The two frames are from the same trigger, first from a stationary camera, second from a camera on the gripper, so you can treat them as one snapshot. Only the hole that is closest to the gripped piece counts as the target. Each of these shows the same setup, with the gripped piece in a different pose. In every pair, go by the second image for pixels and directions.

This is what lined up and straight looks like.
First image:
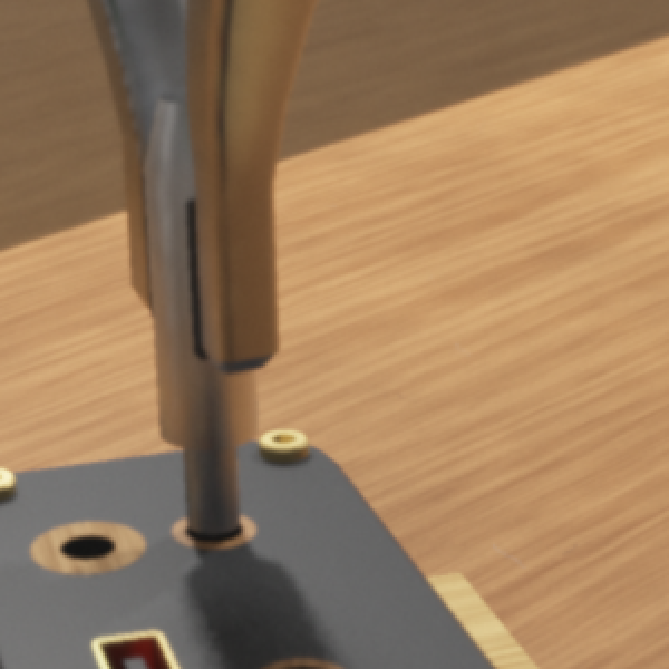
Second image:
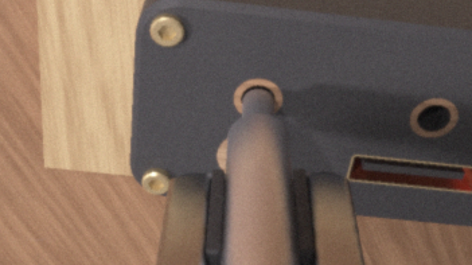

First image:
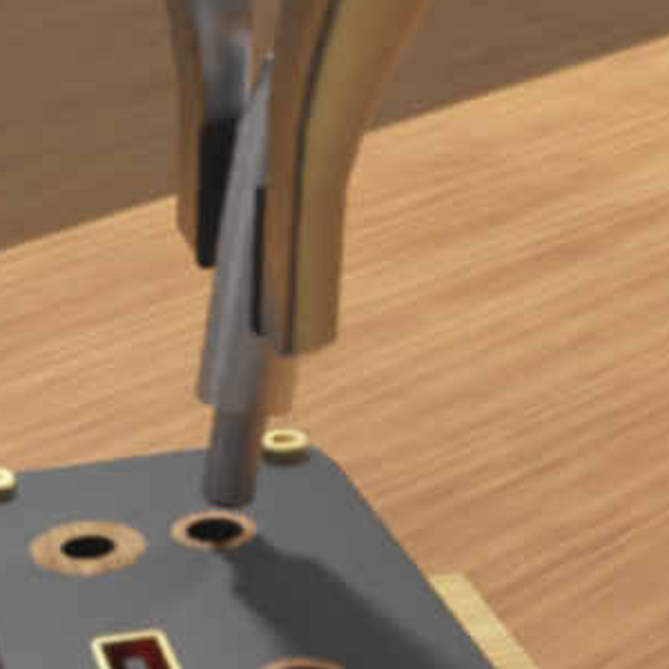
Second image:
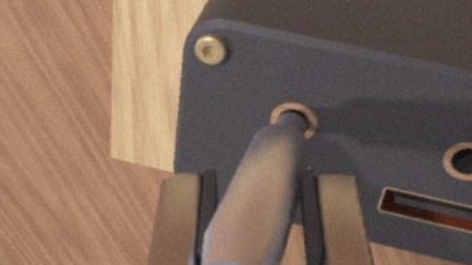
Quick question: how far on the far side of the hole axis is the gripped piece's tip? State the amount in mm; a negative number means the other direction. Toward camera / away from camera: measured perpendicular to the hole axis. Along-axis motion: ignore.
-1

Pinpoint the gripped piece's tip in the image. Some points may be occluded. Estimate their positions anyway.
x=291, y=124

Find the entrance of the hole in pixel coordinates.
x=293, y=122

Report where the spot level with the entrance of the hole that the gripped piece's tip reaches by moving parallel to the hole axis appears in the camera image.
x=293, y=115

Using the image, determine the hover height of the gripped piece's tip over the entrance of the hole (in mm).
3 mm
